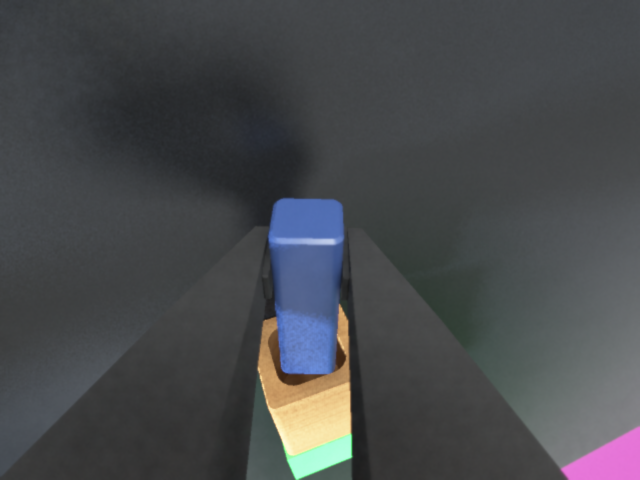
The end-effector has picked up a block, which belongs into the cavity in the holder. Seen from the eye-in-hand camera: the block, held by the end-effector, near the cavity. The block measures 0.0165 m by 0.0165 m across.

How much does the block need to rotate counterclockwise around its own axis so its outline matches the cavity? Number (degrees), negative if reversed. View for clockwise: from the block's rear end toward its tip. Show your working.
Across its tip, its midline runs from [285, 351] to [332, 352]
Matched to the cavity, that would run from [286, 358] to [330, 345]
So it's rolled about 20° clockwise
Answer: 20

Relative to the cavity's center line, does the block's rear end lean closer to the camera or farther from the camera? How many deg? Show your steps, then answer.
If it were straight, the block would be seen about 32° from end-on
It's seen about 34° from end-on
Its rear end leans 34 - 32 = 2° farther from the camera, so its tip points closer to the camera
Answer: 2° farther

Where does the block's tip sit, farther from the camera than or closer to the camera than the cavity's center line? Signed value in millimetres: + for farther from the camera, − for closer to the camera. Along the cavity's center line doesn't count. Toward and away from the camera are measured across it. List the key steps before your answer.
Tip at [308, 352], cavity at [306, 348]
Gap along the axis ≈ 4.8 mm
Pushed straight in, it lands at [310, 359]
Its miss has a component of 12.4 px closer to the camera
Scale that way ≈ 2.64 px/mm
Offset = 12.4 / 2.64 = 4.7 mm
Answer: -4.7

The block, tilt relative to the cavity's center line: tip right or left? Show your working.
Tip at [308, 352]
50 mm back along its center line: [307, 228]
If it were straight, that would be at [282, 235]
The difference has a component of 25.4 px right
At about 4.32 px/mm, that's 25.4 / 4.32 = 5.9 mm
Its rear end leans asin(5.9 / 50) = 7° that way, so its tip points left
Answer: Left

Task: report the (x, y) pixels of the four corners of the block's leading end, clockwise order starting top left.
[287, 332], [332, 333], [332, 373], [283, 372]

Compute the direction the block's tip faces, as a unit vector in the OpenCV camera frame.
[-0.01, 0.74, 0.68]

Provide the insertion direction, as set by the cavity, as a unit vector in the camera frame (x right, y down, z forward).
[0.10, 0.70, 0.71]
